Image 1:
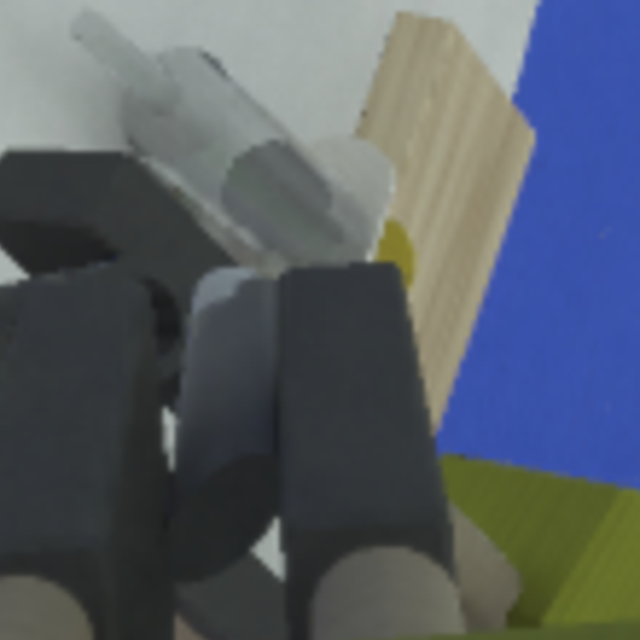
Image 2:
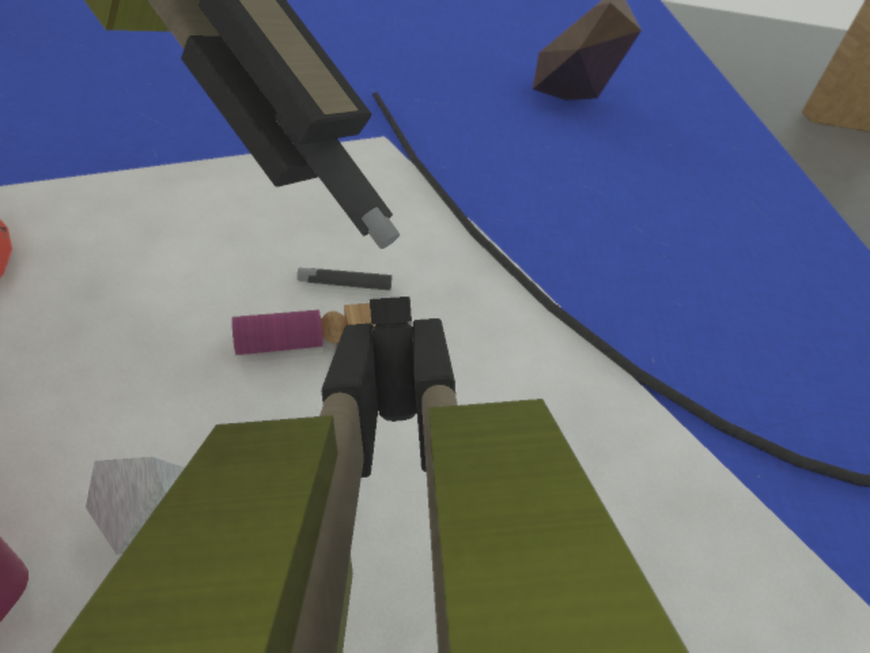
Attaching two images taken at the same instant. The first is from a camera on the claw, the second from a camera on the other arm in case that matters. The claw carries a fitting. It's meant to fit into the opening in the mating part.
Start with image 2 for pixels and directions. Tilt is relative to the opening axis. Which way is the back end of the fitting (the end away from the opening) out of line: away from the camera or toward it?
Away from the camera
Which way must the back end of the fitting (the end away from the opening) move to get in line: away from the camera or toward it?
Toward it
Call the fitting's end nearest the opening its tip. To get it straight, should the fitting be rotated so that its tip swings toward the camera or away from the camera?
Away from the camera
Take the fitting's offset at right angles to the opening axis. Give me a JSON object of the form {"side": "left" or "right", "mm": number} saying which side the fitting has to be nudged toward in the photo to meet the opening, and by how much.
{"side": "left", "mm": 1.2}
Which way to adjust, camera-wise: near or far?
Far.
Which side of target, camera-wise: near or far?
Near.
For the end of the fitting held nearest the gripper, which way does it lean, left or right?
left
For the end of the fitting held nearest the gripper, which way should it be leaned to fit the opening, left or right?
right
